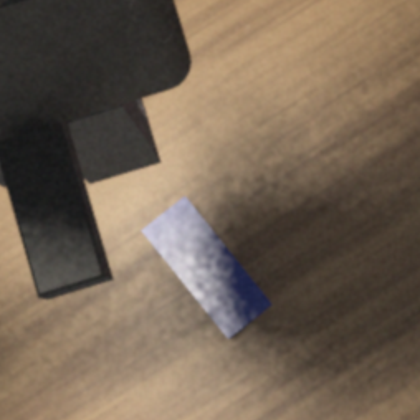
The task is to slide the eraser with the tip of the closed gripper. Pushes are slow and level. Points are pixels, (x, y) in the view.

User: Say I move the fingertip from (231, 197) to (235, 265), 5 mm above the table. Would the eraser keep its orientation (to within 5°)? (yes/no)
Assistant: no
